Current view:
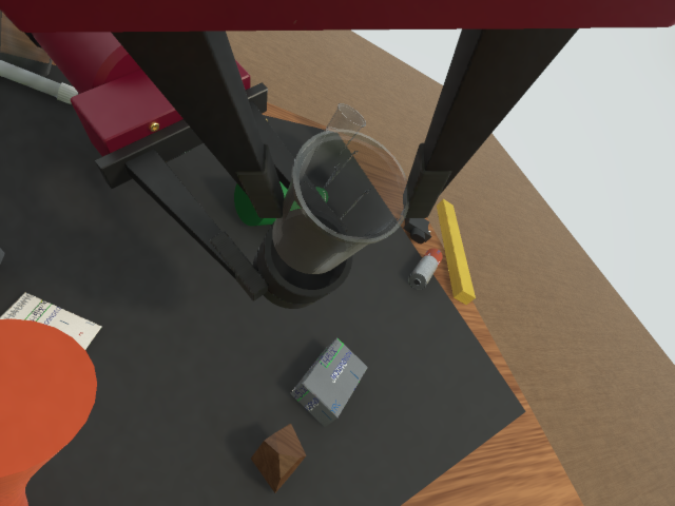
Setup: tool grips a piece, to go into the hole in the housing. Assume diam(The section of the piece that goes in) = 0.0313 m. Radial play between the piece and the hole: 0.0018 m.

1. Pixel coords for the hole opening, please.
(310, 251)
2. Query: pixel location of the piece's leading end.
(310, 237)
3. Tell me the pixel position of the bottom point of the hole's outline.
(309, 289)
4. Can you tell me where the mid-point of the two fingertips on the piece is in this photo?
(343, 205)
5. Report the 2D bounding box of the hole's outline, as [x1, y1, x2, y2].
[270, 214, 346, 289]
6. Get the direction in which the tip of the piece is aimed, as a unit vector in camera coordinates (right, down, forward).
[-0.34, 0.32, 0.89]
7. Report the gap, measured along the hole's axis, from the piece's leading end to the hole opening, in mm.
17.0 mm
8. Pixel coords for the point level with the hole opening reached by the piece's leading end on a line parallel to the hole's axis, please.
(300, 248)
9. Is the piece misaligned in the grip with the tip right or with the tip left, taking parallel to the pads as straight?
Left
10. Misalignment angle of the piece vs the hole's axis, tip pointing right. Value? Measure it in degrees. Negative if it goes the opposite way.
-1
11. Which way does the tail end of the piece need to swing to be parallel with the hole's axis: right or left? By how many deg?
Left, 1 deg
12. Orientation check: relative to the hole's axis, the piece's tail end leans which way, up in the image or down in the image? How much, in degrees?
Up, 3 deg
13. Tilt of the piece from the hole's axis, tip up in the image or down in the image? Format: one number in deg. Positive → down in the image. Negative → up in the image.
3
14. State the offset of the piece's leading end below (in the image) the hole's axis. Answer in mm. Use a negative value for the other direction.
-0.7
